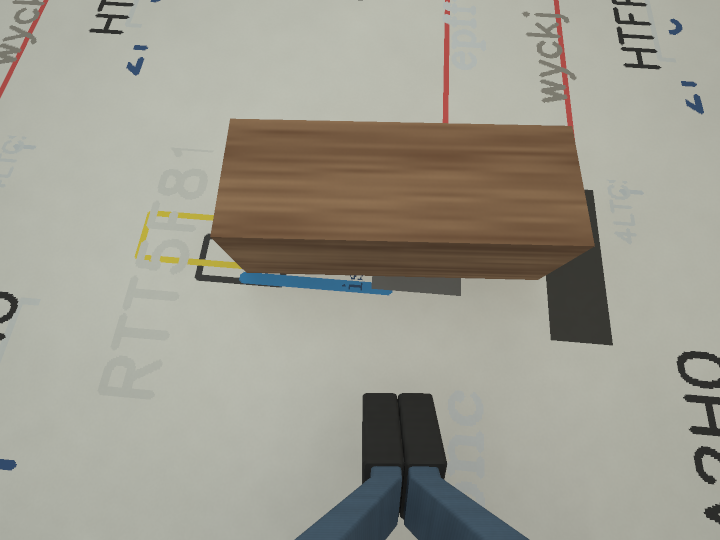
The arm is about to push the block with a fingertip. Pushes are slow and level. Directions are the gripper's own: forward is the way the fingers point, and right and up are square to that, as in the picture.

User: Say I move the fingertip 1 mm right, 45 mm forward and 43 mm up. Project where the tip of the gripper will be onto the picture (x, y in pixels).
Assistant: [394, 220]

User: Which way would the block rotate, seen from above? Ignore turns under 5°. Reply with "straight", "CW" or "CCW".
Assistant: straight
